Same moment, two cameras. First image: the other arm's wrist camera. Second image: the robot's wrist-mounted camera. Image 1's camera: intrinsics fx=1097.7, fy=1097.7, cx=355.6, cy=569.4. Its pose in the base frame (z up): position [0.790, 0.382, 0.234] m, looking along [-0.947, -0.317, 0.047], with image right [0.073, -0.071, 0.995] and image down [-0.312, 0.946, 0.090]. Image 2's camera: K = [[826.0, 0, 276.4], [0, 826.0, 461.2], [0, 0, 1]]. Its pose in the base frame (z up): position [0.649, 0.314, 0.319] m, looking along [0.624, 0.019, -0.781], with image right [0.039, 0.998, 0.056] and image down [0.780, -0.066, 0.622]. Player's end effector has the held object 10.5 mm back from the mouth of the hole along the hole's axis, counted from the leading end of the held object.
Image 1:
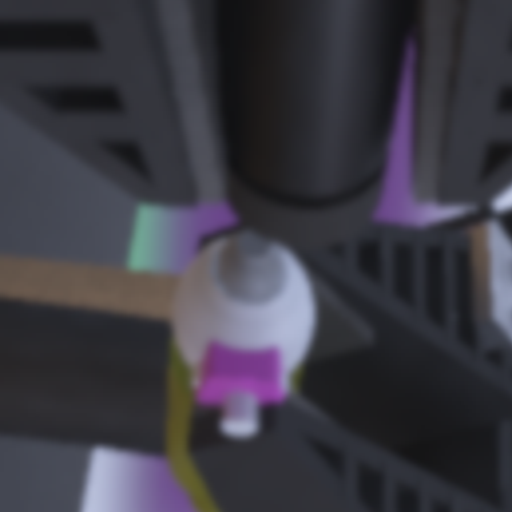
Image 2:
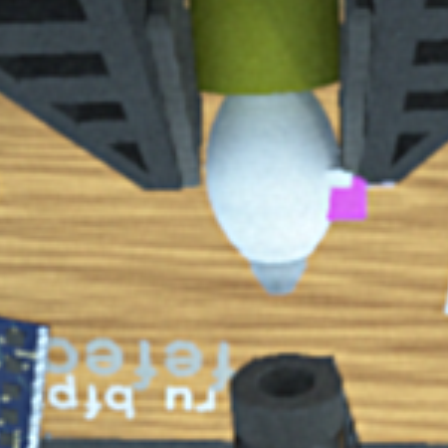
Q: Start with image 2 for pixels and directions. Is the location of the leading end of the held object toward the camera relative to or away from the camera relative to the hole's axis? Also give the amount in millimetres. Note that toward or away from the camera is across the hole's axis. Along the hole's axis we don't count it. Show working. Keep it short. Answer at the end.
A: Image 2: leading end at (279, 289), hole at (285, 380)
Image 1: leading end at (254, 243), hole at (302, 181)
Let g be the gap along the axis, d the offset away from image 2's camera, and s the offset to the right in image 2
s ≈ -0.3 mm
In image 2 it looks 11.2 mm out along the axis: 0.85 g + 0.53 d = 11.2
In image 1 it looks -4.3 mm across the axis (right is positive): -1.0 d + 0.02 s = -4.3
Solving: g = 10.5 mm, d = 4.3 mm
So: away, 4.3 mm
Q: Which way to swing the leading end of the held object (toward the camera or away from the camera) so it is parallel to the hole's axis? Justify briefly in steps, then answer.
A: If it were straight, the held object would be seen about 64° from end-on
It's seen about 69° from end-on
Its rear end leans 69 - 64 = 5° away from the camera, so its leading end points toward the camera
So: away
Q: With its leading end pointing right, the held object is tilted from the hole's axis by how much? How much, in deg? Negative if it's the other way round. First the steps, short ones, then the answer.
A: Leading end at (279, 289)
30 mm back along its center line: (264, 16)
If it were straight, that would be at (268, 19)
The difference has a component of 3.8 px left
At about 9.68 px/mm, that's 3.8 / 9.68 = 0.4 mm
Its rear end leans asin(0.4 / 30) = 1° that way, so its leading end points right
So: +1
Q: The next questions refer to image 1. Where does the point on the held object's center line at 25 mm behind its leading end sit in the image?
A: (236, 362)
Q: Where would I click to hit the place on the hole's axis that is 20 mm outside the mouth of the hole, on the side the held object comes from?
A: (293, 301)
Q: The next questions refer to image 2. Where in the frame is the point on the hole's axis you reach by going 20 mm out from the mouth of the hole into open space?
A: (279, 229)
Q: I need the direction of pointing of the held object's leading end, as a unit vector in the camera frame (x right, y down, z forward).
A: [0.05, 0.84, 0.54]
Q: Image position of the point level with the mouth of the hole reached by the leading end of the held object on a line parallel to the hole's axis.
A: (282, 363)
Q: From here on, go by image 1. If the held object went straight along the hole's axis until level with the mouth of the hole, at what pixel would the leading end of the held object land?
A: (255, 174)
